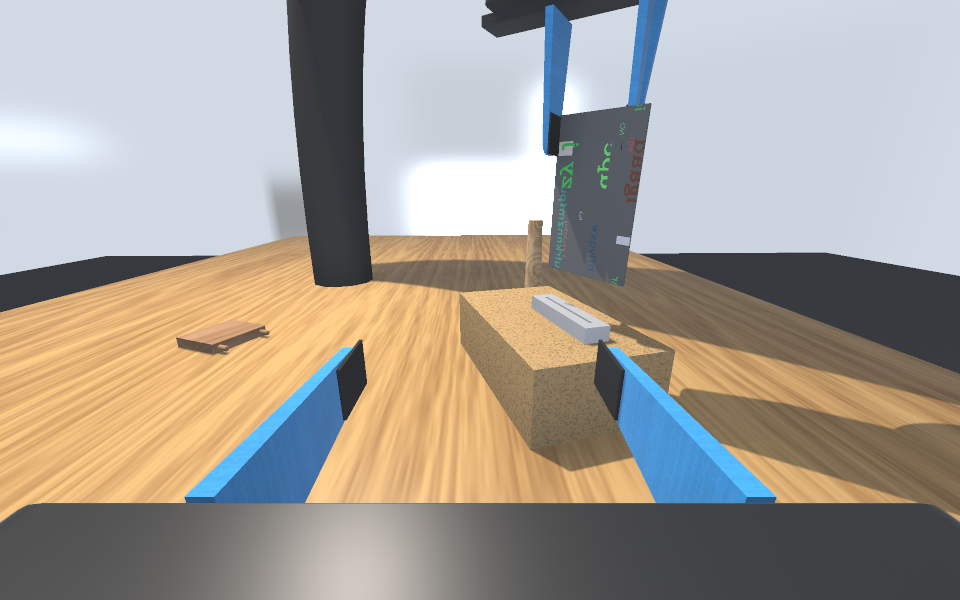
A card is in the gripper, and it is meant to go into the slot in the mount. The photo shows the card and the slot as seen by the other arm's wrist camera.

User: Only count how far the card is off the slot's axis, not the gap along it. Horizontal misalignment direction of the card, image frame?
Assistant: right

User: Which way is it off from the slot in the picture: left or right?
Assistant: Right

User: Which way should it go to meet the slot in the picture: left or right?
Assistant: Left

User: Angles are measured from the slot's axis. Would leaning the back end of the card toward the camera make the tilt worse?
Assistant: Yes
